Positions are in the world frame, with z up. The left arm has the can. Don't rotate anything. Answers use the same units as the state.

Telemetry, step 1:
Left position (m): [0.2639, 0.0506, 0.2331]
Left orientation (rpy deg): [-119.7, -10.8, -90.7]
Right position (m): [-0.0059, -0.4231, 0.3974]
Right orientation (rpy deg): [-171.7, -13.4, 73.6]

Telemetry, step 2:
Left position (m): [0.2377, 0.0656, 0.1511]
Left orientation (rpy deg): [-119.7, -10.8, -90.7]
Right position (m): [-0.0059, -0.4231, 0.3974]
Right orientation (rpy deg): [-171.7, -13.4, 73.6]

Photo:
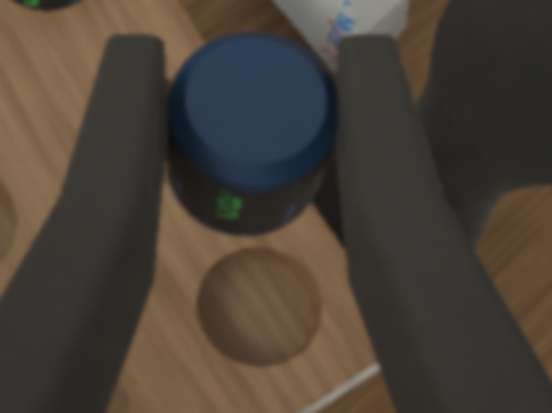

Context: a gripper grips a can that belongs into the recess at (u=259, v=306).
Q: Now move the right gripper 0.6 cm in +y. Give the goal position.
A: [-0.0059, -0.4171, 0.3974]
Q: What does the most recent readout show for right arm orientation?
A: [-171.7, -13.4, 73.6]
